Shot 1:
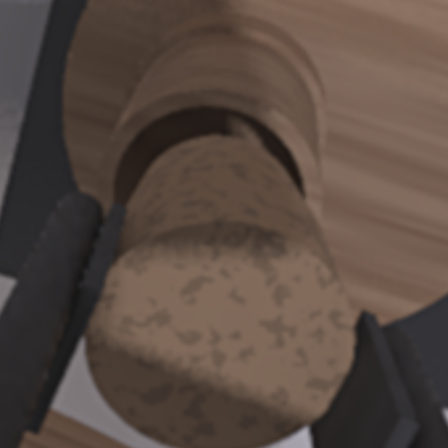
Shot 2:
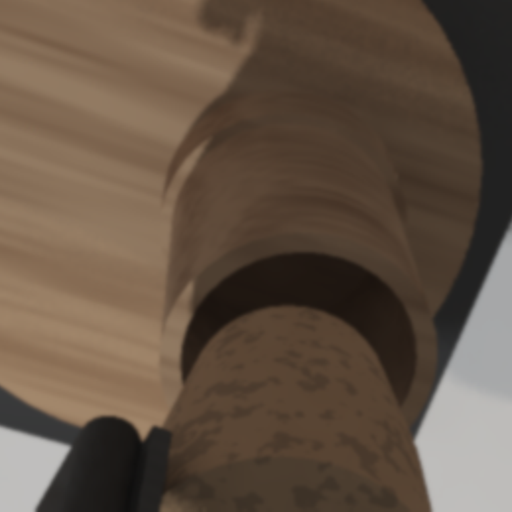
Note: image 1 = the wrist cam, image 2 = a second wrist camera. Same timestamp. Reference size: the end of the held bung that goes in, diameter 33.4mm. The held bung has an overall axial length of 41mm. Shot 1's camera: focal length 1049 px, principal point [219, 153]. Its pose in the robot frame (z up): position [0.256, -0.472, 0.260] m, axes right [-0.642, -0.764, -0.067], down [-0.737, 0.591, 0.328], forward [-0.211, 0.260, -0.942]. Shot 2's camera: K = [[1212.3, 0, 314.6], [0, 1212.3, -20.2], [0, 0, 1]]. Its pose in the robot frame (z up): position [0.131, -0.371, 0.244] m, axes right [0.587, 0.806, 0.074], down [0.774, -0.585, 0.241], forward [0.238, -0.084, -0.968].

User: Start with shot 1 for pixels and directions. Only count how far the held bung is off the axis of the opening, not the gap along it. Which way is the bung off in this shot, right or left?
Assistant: It's off to the right.

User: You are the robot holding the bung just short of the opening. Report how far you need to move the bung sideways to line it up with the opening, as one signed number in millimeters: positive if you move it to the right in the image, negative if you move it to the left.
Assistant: -1.8 mm

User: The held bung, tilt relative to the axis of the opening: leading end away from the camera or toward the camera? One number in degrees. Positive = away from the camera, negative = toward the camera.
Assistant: -2

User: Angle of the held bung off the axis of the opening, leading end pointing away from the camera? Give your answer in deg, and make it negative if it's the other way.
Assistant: -2

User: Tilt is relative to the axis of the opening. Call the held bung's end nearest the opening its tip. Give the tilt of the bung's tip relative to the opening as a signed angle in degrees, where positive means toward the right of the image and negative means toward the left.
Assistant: -5°

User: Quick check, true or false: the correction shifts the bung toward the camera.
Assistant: False
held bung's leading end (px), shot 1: [216, 211]
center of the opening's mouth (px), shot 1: [208, 198]
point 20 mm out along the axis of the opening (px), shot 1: [198, 245]
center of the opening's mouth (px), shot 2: [299, 360]
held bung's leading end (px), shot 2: [288, 398]
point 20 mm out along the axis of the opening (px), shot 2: [309, 447]
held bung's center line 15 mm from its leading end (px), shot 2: [285, 463]
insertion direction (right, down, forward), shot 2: [-0.07, -0.24, 0.97]
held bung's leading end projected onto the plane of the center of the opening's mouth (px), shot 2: [285, 365]
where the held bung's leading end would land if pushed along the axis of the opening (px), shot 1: [219, 194]
